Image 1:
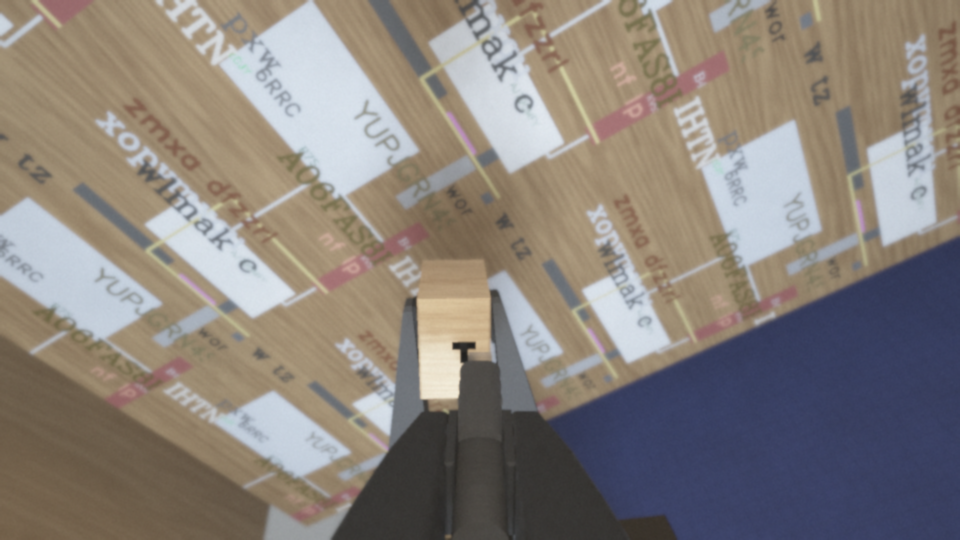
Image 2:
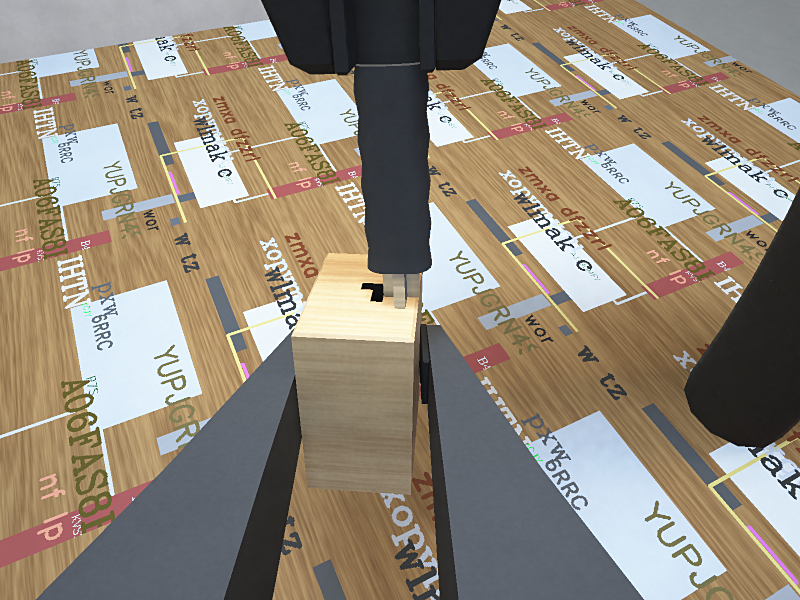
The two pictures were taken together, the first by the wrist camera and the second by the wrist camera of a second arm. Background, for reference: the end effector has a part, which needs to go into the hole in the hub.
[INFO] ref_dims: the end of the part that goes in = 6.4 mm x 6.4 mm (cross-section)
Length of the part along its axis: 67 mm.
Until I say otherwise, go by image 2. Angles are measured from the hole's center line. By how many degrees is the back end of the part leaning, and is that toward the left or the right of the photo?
3°, toward the left.
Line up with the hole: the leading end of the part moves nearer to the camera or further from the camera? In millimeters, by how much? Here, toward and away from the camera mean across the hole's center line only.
3.2 mm further
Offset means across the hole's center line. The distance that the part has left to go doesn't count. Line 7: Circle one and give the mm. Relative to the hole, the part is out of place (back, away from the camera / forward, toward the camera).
Forward, toward the camera, 3.2 mm
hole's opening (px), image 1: (464, 352)
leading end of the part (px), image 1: (479, 361)
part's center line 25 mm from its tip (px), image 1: (479, 410)
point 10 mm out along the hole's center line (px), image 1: (464, 369)
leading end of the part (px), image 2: (401, 299)
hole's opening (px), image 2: (378, 292)
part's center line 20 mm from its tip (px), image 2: (396, 190)
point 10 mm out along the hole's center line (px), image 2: (377, 241)
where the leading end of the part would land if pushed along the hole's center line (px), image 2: (401, 301)
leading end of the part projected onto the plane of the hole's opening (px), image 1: (479, 361)
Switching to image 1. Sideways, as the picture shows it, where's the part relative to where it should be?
Too far right
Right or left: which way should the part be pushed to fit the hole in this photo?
It should be pushed to the left.
